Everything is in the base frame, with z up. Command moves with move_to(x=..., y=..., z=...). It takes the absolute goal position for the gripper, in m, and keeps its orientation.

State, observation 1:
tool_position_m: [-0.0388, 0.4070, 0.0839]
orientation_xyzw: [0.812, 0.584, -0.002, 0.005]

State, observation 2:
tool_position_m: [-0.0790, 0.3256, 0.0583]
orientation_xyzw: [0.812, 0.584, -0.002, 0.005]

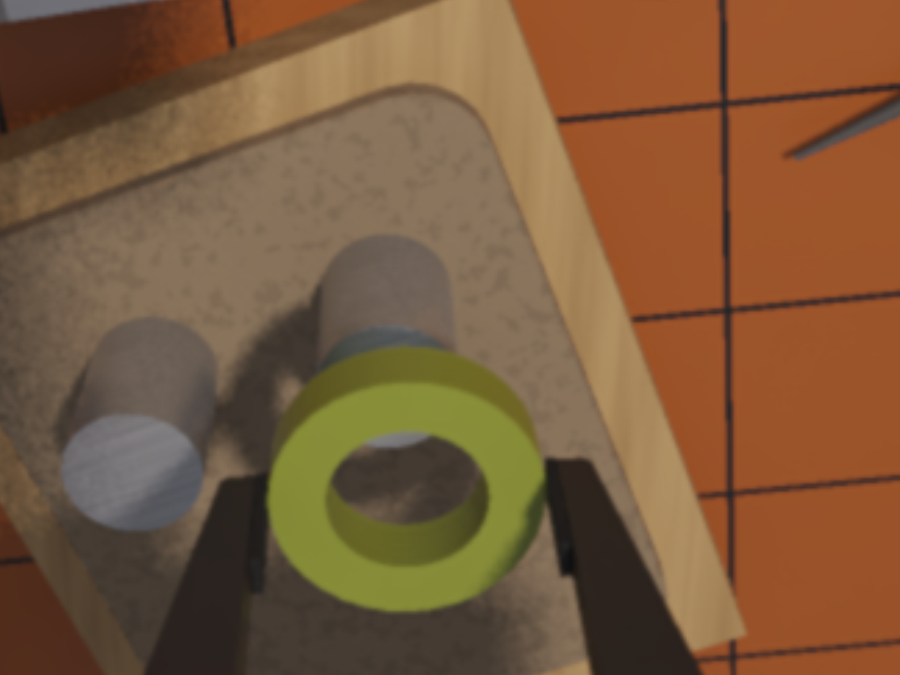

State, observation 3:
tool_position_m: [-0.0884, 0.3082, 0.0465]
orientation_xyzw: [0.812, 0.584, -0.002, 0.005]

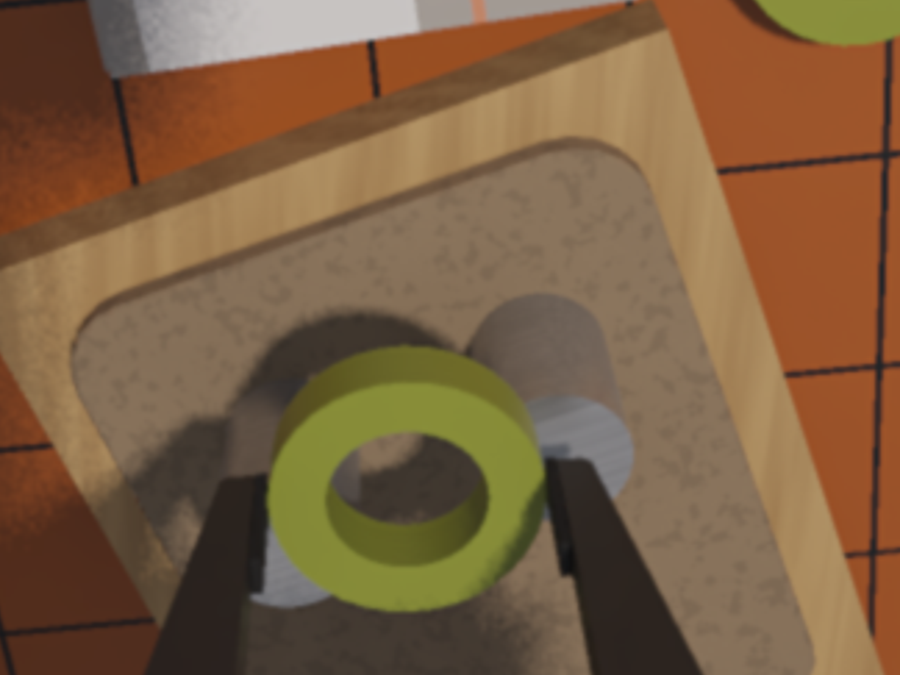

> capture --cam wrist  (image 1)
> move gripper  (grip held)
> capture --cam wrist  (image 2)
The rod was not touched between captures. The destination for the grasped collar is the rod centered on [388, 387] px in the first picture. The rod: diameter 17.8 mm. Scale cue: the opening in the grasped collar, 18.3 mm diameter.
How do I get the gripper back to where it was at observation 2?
move_to(x=-0.0790, y=0.3256, z=0.0583)
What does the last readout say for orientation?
[0.812, 0.584, -0.002, 0.005]
